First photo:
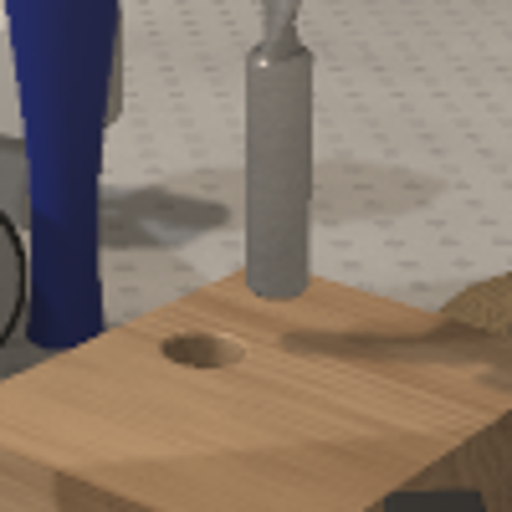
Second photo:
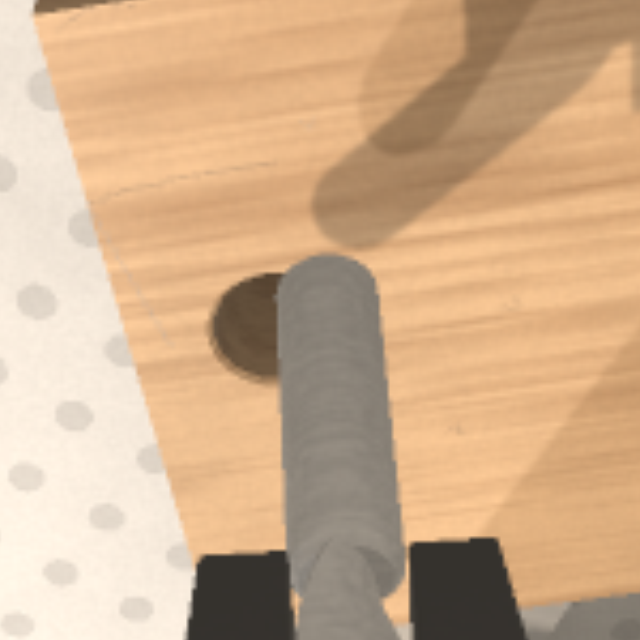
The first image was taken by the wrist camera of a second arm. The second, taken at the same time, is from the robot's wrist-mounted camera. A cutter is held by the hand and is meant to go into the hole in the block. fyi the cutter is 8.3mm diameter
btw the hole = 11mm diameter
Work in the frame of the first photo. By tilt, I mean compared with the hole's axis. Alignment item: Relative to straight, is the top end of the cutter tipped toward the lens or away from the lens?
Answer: The top end is tipped 4° toward the lens.
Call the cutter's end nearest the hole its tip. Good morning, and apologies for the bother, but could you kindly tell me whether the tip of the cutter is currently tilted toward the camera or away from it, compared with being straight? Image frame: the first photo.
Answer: Away
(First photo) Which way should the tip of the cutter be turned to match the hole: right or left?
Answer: Left
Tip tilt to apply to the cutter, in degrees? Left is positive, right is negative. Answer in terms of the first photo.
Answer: +3°
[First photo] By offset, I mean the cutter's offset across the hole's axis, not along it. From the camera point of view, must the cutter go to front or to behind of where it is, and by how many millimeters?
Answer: To front, 3.4 mm
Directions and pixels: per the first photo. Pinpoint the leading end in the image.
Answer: (278, 289)
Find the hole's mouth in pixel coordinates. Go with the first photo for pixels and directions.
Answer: (204, 348)
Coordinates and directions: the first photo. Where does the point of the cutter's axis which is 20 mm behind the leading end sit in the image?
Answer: (279, 144)
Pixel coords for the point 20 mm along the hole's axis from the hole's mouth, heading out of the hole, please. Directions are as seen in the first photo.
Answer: (210, 203)
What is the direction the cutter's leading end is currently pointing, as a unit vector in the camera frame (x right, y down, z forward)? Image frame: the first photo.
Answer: [0.01, 0.81, 0.59]
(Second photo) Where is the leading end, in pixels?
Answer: (326, 289)
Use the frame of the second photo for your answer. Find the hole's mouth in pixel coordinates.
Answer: (275, 330)
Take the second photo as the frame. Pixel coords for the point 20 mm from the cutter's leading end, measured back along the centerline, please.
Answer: (338, 459)
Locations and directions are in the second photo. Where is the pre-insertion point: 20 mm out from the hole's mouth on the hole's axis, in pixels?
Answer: (278, 473)
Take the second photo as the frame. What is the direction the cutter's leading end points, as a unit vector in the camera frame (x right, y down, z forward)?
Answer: [-0.05, -0.76, 0.65]
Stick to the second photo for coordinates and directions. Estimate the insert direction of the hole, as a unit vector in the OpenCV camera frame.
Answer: [-0.04, -0.70, 0.71]
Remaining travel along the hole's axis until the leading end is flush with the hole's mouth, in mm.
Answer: 7.5 mm
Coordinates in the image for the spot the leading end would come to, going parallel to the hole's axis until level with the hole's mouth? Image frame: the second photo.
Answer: (324, 240)
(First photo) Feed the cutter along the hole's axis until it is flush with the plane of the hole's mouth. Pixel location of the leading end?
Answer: (274, 341)
